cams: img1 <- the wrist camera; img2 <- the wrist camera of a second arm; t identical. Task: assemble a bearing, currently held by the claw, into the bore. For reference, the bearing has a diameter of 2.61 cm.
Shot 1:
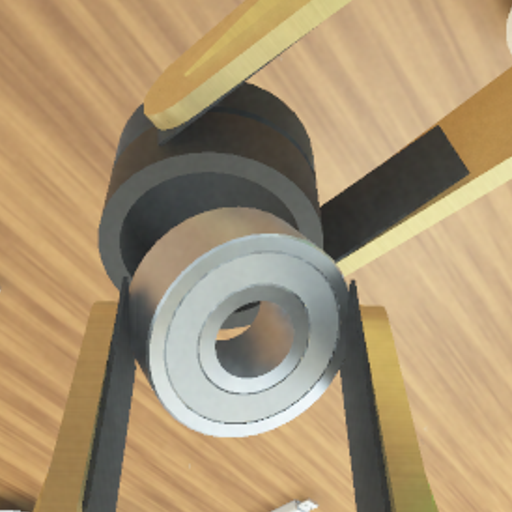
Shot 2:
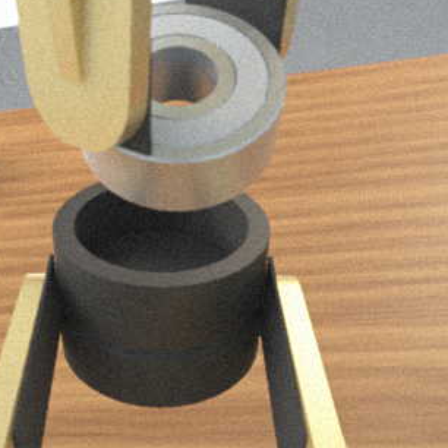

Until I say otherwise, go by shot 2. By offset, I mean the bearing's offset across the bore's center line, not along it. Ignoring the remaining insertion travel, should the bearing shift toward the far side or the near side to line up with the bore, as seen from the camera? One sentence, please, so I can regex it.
It should shift toward the far side.
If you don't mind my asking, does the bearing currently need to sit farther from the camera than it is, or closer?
farther
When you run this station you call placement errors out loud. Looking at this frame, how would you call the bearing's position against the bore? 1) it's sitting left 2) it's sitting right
2
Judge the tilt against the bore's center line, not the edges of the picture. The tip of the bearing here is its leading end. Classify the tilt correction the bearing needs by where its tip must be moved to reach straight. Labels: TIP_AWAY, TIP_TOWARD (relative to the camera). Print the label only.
TIP_TOWARD
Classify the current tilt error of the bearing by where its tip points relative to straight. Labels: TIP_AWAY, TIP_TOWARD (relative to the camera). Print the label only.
TIP_AWAY
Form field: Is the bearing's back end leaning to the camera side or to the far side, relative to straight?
The back end leans 27° to the camera side.
